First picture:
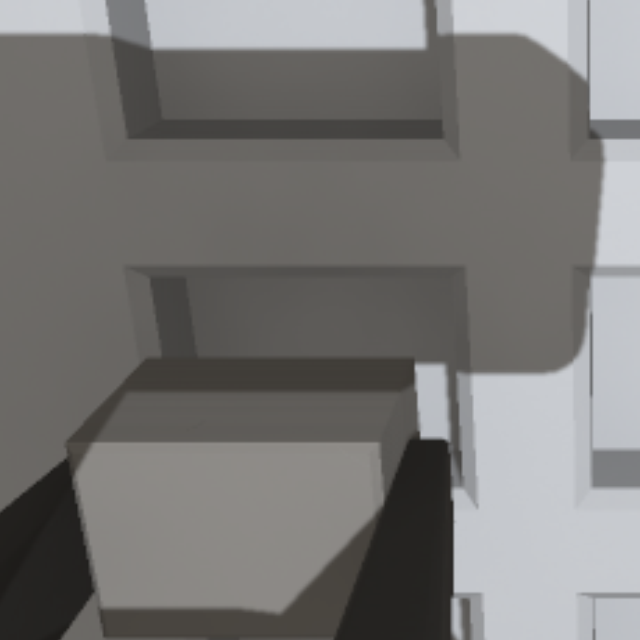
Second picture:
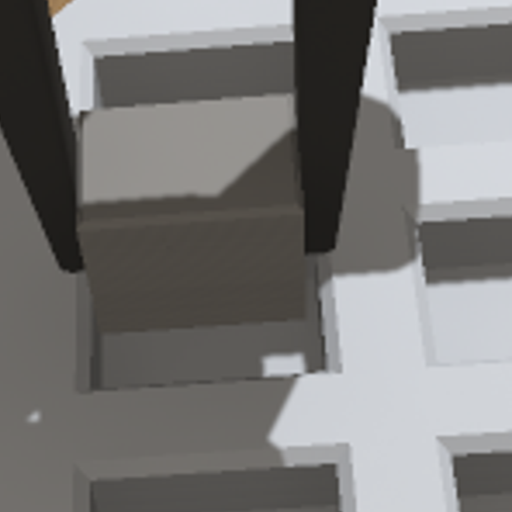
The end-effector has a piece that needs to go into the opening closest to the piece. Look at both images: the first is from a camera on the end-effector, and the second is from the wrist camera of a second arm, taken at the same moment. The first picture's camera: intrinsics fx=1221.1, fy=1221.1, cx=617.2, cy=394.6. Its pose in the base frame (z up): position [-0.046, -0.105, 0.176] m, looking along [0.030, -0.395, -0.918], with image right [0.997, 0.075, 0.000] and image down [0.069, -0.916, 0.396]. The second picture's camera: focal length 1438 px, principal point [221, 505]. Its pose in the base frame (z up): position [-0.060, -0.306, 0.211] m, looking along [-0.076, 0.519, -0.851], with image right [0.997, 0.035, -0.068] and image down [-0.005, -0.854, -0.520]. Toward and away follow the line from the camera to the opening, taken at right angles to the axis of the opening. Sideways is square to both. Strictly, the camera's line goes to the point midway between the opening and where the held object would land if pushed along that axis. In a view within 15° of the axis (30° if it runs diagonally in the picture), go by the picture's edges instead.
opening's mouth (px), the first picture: [308, 393]
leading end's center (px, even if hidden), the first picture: [292, 444]
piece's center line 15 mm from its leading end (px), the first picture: [257, 507]
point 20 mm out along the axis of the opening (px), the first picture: [263, 468]
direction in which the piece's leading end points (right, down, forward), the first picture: [0.00, -0.40, 0.92]
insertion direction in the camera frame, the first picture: [0.00, -0.40, 0.92]
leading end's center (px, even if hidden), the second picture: [201, 271]
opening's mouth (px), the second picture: [204, 299]
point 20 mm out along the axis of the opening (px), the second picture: [193, 207]
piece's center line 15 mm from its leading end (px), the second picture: [192, 199]
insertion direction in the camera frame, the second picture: [0.07, 0.52, 0.85]
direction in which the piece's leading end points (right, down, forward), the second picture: [0.07, 0.52, 0.85]
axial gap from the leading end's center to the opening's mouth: 0.9 cm
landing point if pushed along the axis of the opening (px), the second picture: [205, 311]
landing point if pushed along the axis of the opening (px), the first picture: [311, 411]
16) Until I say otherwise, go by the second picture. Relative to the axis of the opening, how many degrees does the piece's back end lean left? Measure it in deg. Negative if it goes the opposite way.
0.0
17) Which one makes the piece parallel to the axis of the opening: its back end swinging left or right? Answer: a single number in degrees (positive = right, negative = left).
0.0
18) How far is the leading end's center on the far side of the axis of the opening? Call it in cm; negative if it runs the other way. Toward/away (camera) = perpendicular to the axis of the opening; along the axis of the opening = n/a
-0.2
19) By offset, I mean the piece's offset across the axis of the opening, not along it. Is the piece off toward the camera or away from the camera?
toward the camera
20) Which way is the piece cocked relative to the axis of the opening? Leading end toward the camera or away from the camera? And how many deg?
toward, 0.1°
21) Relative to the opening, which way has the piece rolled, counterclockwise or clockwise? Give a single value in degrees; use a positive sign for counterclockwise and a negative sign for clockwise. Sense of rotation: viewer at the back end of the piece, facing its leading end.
0.0
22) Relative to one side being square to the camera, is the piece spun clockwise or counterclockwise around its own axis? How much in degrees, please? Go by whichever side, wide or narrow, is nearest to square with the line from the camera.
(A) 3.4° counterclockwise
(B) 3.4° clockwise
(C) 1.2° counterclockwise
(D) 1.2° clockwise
B
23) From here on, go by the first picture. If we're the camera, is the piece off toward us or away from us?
away from us
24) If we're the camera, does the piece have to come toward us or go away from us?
toward us
